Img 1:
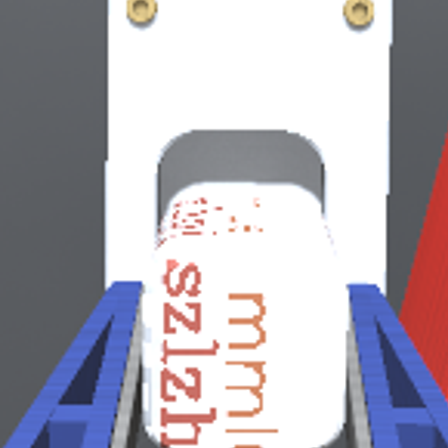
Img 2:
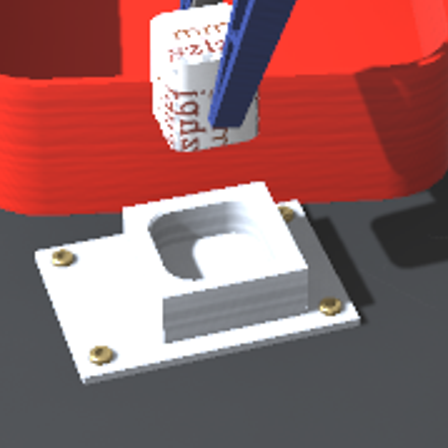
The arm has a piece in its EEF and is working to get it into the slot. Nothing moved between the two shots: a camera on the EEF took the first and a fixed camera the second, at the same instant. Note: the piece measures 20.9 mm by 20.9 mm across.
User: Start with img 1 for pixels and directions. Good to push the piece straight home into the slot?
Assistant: Yes. It's lined up and straight, so push it straight in.
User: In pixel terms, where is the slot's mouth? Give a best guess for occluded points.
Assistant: (240, 218)
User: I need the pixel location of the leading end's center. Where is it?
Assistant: (242, 278)
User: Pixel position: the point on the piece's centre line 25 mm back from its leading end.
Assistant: (245, 356)
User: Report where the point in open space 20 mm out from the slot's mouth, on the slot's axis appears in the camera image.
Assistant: (240, 256)
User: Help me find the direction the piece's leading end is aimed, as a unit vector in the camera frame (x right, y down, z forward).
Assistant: [-0.04, -0.04, 1.00]
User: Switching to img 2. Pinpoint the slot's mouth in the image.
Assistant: (214, 237)
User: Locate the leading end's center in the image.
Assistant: (205, 123)
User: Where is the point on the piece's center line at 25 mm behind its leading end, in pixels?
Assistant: (203, 32)
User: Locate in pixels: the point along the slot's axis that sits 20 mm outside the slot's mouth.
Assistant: (212, 171)
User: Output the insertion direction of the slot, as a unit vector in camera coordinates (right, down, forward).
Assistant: [-0.05, 0.80, 0.59]
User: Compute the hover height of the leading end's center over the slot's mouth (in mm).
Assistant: 33.9 mm
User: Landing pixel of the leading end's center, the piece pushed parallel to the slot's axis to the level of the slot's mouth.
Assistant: (208, 238)
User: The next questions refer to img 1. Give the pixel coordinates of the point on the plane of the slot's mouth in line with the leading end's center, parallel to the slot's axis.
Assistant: (242, 210)
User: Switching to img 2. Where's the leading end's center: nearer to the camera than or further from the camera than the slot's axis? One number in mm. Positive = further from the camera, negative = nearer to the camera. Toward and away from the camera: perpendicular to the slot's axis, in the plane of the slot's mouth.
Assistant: -0.1
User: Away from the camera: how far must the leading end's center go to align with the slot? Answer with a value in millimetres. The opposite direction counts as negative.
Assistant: 0.1
